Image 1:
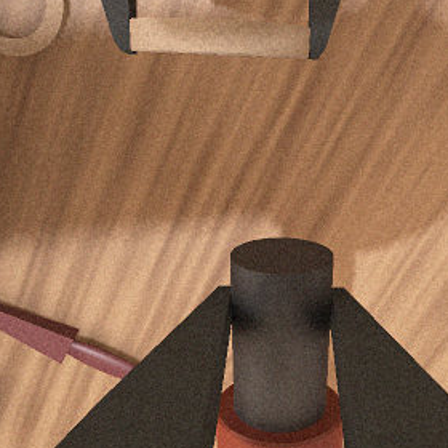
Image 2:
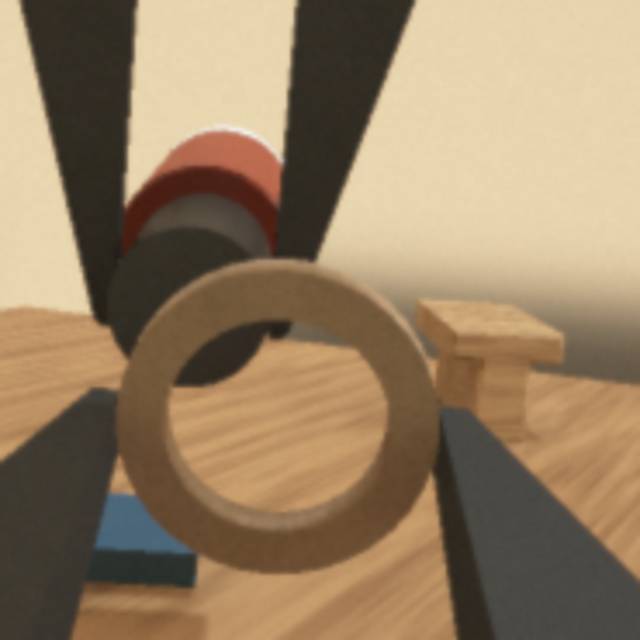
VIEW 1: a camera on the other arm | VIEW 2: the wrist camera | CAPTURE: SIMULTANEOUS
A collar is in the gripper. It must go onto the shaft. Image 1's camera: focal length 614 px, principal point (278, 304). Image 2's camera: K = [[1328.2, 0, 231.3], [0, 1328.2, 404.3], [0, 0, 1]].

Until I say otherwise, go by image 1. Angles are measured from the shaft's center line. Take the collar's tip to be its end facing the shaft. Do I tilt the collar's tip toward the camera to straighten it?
No.

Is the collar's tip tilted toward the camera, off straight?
Yes.

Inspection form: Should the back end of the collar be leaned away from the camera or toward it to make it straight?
The back end should be leaned 4° toward the camera.

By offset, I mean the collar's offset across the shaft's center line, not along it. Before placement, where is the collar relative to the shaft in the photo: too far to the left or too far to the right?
It's too far to the left.

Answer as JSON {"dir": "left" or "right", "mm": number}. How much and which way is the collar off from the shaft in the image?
{"dir": "left", "mm": 11}

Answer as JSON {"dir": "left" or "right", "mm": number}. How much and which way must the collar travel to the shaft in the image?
{"dir": "right", "mm": 11}

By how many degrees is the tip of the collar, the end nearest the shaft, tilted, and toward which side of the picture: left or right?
2° to the left

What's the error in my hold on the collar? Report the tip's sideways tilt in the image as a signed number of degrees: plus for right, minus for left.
-2°

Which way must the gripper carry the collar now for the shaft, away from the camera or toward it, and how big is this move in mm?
Toward the camera, 3 mm.

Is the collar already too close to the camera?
No

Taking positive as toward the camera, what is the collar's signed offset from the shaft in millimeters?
-3 mm
